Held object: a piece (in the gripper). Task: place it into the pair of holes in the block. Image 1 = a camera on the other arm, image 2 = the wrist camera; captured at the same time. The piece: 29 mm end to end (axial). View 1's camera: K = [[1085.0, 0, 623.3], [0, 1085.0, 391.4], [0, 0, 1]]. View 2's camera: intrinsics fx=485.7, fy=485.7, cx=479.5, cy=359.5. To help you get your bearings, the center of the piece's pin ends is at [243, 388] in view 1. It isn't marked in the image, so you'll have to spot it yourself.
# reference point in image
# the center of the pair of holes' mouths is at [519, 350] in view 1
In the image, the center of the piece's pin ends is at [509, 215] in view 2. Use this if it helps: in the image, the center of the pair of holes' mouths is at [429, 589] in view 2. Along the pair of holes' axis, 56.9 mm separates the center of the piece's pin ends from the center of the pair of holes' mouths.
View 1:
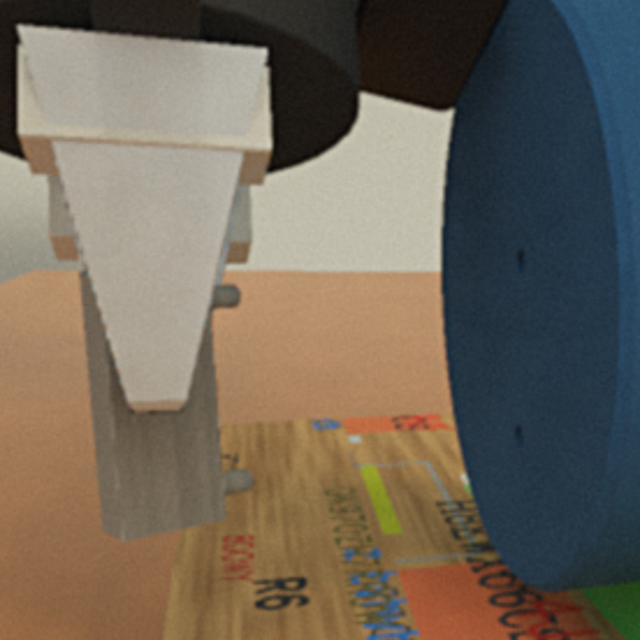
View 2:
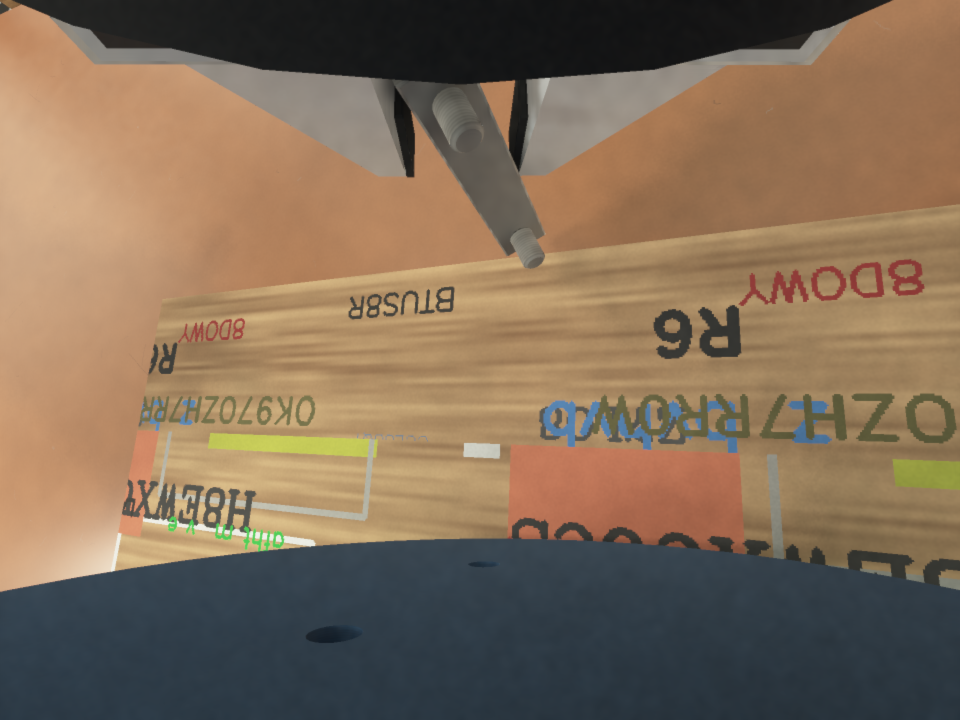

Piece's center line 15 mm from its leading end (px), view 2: [475, 151]
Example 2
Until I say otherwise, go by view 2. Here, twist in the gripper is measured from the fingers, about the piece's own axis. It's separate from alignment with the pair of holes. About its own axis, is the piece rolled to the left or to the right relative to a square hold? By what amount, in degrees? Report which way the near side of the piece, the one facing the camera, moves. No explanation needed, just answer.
22.1° left
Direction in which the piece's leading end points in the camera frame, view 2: [0.38, 0.86, -0.35]
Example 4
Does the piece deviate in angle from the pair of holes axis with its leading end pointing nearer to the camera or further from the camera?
Nearer
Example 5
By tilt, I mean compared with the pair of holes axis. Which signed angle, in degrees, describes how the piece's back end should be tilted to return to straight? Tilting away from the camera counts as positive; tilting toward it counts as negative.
-9.3°
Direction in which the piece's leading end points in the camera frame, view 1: [0.69, -0.12, 0.71]
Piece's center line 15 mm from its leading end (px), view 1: [172, 398]
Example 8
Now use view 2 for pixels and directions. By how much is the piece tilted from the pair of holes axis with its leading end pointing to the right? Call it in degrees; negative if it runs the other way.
21.7
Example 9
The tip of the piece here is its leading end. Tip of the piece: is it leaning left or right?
Right.
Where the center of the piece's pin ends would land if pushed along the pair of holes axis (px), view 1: [506, 375]
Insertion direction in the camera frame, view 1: [0.92, -0.05, 0.38]
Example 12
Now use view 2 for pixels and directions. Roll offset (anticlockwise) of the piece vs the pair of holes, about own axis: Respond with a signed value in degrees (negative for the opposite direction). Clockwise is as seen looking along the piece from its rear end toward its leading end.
3.7
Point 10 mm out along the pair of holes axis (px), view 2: [430, 511]
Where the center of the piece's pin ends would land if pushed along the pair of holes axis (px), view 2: [519, 583]
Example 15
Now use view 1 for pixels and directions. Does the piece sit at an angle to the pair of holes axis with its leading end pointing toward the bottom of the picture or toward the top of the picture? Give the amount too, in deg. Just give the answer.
4.1° up
